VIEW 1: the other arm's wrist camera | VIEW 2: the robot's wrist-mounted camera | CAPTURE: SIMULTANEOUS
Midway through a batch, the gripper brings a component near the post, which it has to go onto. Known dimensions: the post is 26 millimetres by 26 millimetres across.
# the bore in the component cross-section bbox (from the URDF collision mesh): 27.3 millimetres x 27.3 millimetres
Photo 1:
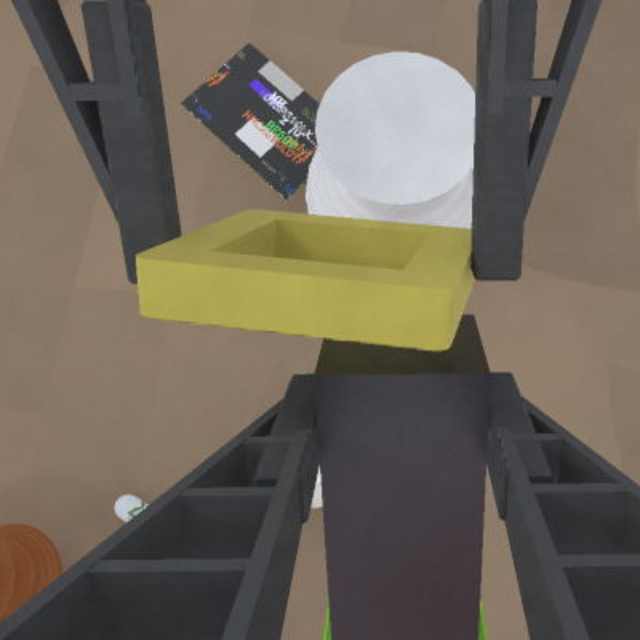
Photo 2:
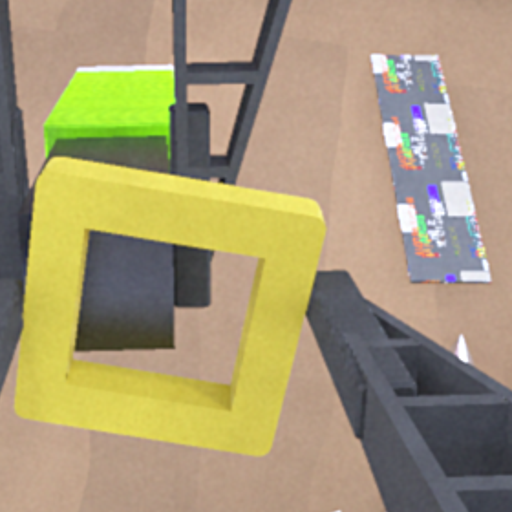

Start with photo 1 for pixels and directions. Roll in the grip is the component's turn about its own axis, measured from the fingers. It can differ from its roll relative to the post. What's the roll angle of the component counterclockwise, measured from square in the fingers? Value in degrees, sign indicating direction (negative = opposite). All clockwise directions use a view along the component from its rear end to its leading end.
-10
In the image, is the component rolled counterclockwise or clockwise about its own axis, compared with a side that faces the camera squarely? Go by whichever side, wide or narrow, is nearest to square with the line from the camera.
clockwise
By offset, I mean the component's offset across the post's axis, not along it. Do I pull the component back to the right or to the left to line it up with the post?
right
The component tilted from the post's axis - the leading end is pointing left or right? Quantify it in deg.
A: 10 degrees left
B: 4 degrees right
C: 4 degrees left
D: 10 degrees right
C
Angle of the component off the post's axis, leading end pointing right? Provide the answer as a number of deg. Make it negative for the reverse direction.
-4
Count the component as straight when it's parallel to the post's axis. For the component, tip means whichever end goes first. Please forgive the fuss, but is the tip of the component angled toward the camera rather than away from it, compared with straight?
Yes
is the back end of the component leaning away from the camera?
yes
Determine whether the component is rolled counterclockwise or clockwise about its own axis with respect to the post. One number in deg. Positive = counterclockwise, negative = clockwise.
-10
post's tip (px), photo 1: [402, 341]
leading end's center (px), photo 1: [330, 293]
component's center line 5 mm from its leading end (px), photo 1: [330, 262]
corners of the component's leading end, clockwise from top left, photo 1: [134, 317], [250, 253], [476, 275], [448, 353]
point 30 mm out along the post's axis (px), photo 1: [400, 149]
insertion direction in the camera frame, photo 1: [0.01, 0.91, 0.42]
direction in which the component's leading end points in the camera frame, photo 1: [-0.06, 0.92, 0.38]
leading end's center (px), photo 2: [164, 301]
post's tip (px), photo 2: [98, 284]
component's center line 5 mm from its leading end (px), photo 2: [162, 314]
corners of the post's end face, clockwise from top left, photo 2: [17, 214], [171, 210], [175, 349], [30, 353]
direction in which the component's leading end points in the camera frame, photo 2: [0.05, -0.40, 0.91]
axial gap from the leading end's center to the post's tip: 8.3 mm
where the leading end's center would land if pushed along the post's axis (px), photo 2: [163, 282]
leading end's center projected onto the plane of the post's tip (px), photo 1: [332, 342]
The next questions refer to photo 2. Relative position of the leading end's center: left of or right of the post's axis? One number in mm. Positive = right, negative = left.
11.2
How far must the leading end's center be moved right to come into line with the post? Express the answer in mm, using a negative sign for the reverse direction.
-11.2
